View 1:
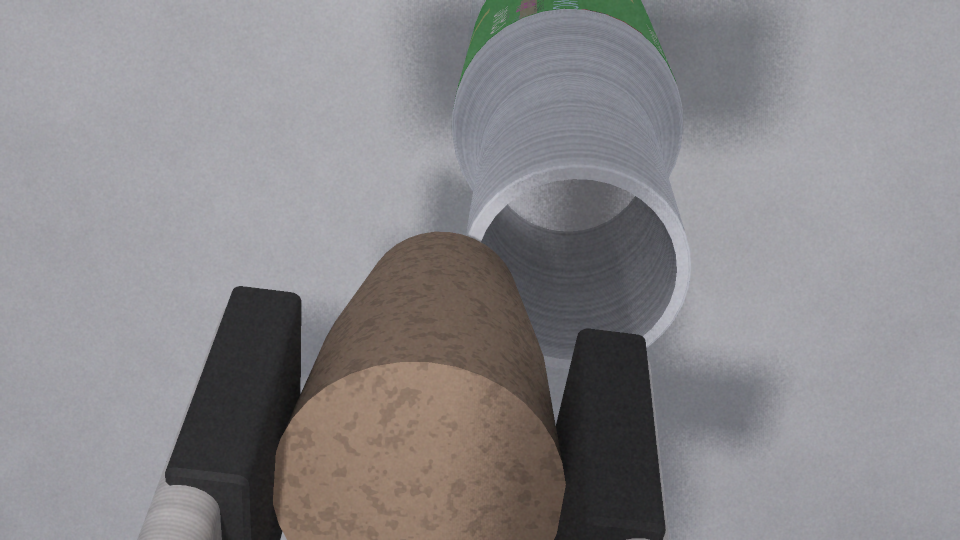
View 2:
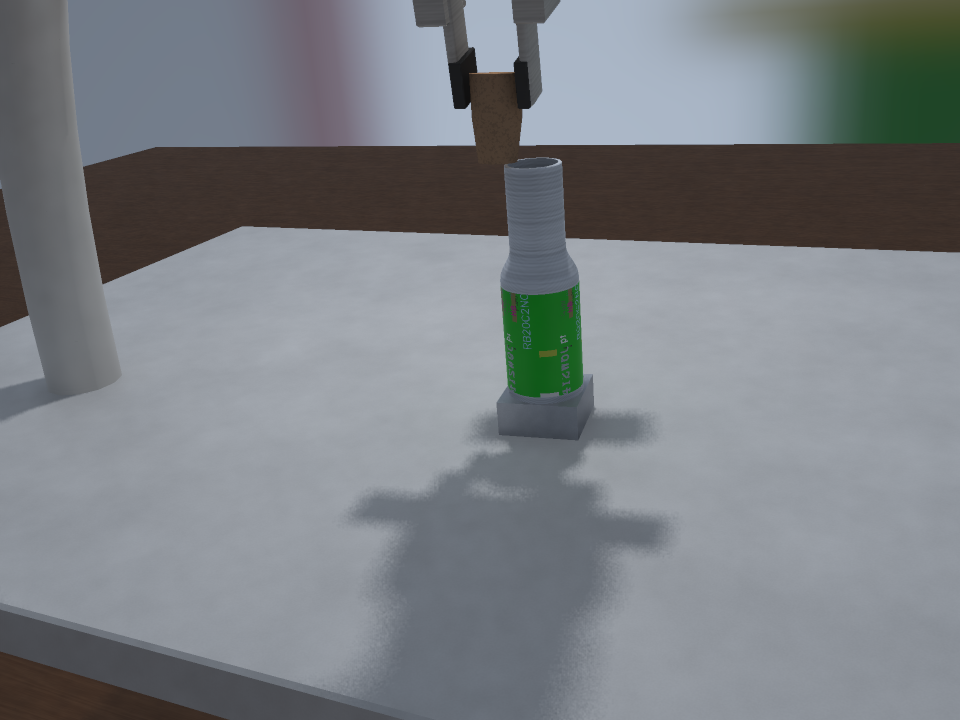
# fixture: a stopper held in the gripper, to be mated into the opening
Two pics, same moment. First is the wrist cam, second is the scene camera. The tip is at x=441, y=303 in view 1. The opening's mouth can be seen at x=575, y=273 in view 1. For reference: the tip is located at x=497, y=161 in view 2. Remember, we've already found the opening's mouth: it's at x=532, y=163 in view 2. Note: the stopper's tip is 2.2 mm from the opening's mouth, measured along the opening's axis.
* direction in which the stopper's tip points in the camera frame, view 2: [0.03, 0.95, 0.32]
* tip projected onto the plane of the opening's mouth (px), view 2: x=498, y=166
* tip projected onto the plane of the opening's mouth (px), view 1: x=443, y=296
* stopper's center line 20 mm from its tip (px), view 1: x=433, y=371
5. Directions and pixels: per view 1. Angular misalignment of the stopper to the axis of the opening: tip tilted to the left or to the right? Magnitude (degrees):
2° left
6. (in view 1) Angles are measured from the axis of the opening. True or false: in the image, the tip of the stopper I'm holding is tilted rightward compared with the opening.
False
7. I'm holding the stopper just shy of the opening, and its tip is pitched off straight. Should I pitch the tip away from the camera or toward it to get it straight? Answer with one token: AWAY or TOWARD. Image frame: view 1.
TOWARD
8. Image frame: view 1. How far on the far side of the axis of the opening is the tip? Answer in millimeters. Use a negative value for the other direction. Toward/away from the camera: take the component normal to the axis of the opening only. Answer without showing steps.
4.9
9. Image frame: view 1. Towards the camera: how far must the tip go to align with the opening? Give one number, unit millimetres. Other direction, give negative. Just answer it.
4.9
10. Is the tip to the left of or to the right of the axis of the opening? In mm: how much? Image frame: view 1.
17.8 mm left
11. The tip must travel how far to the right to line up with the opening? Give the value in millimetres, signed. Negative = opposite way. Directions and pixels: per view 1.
17.8
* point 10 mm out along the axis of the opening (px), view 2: x=531, y=144
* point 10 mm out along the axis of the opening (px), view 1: x=577, y=307
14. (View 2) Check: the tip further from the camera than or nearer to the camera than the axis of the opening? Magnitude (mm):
1.1 mm nearer
